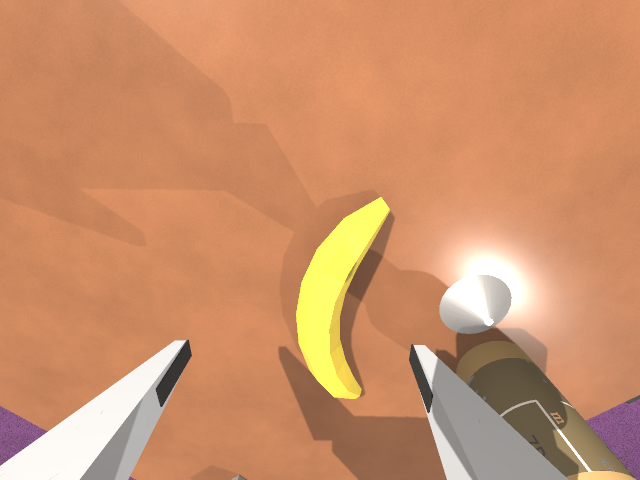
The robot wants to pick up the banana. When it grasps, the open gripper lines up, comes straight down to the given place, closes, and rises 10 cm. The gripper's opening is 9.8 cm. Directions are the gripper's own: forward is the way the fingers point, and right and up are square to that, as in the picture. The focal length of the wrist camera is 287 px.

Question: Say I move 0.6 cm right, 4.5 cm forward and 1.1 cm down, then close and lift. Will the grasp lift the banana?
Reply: Yes

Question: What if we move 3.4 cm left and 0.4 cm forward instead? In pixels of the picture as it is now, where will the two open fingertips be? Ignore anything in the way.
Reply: (121, 339) and (332, 343)
